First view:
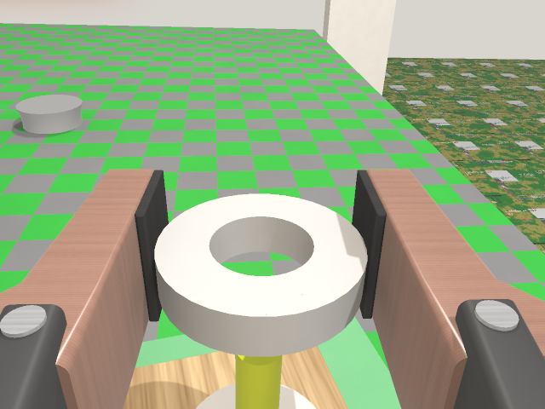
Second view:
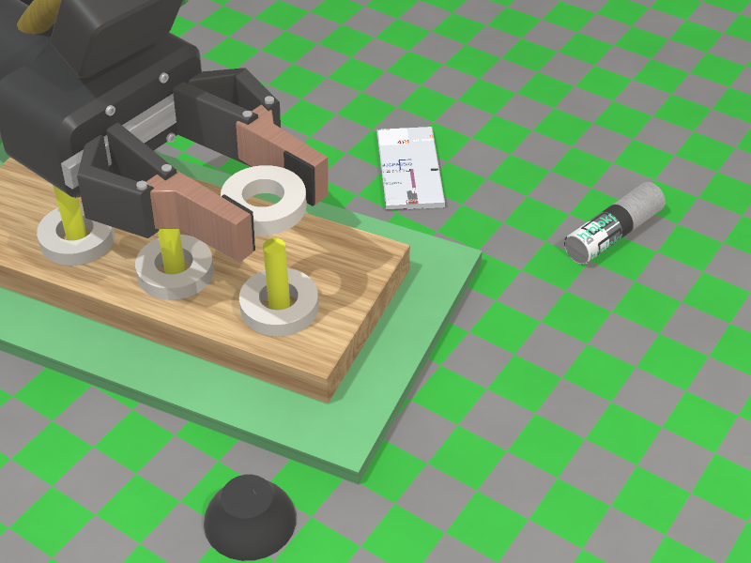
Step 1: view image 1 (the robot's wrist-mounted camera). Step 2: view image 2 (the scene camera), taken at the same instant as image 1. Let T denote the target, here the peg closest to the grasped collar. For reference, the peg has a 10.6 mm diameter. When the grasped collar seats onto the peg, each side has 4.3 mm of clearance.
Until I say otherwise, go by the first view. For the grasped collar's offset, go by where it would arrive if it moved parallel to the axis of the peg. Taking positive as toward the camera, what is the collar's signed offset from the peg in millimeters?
+4.3 mm
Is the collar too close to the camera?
Yes.
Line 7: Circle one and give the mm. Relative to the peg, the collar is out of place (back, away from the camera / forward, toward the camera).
Forward, toward the camera, 4.3 mm
